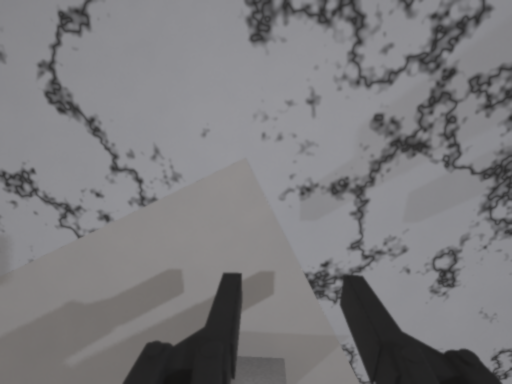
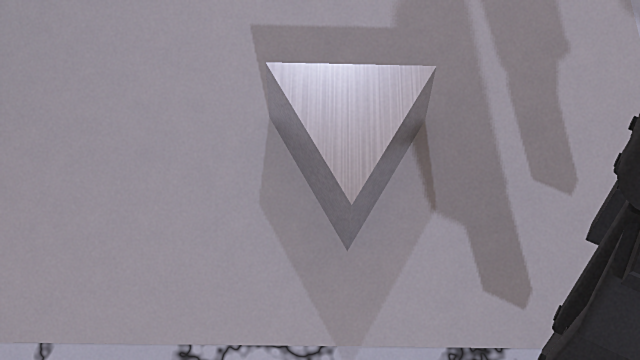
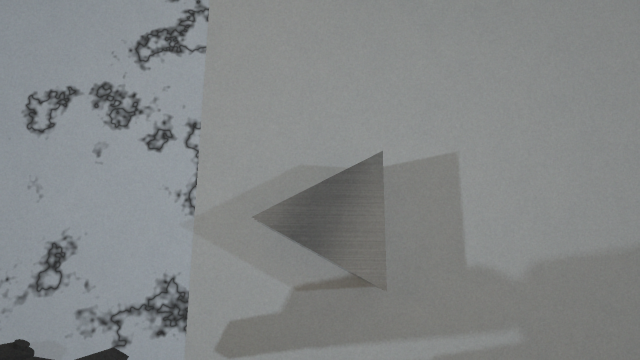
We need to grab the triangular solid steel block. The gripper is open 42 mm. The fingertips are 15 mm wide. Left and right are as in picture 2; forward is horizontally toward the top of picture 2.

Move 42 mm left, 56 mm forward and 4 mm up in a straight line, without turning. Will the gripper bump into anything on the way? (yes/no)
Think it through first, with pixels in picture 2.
Path of the gripper's tip: (587, 302) to (441, 145)
Height above the table: 33 mm to 37 mm
Nothing is in the way.
Answer: no
